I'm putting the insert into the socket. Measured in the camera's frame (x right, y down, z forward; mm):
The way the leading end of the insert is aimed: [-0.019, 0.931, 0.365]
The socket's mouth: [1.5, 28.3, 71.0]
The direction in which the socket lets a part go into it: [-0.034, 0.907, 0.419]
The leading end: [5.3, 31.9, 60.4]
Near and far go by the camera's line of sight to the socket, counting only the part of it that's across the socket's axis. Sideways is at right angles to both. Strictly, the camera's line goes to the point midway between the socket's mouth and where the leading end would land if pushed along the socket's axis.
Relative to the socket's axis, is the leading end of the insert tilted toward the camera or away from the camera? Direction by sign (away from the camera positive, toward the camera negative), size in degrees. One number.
-3
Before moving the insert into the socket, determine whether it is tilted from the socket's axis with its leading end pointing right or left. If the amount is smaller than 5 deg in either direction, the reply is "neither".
neither
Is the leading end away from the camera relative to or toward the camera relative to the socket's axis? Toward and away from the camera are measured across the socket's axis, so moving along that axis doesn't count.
Toward
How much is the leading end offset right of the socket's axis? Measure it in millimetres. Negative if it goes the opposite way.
5
